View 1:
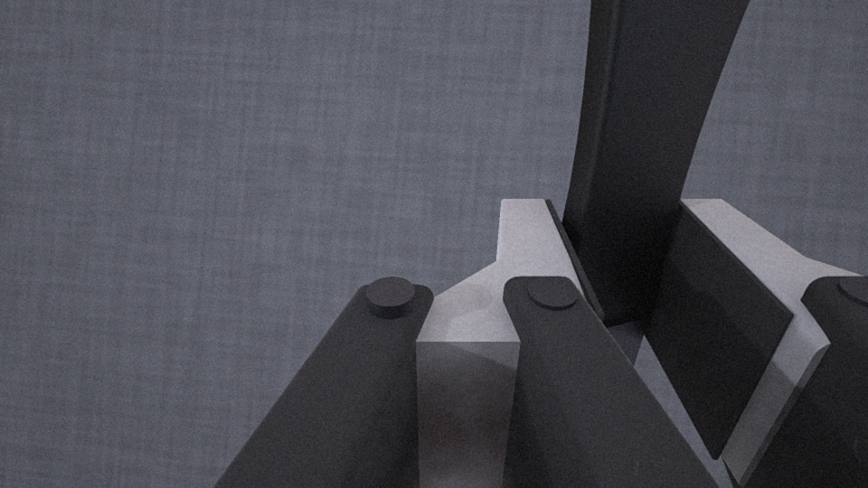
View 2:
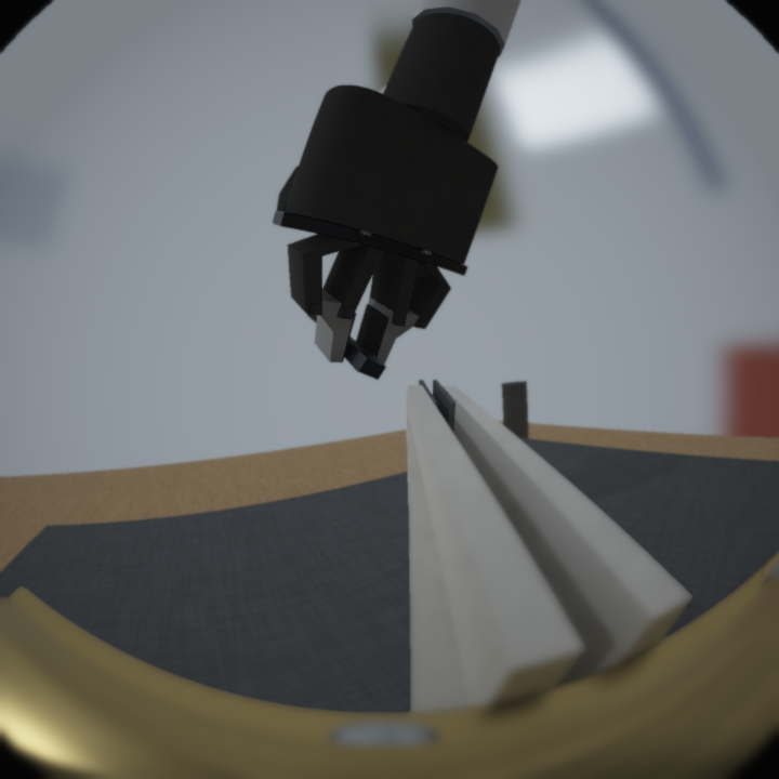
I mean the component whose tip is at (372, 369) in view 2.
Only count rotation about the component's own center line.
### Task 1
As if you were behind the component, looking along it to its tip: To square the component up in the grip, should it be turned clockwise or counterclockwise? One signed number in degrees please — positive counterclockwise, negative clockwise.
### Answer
-18

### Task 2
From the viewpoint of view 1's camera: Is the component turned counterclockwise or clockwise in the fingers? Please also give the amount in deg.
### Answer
18° counterclockwise

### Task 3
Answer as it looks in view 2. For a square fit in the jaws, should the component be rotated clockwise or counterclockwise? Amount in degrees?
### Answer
18° counterclockwise

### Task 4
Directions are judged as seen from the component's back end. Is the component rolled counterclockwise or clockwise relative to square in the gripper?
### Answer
counterclockwise
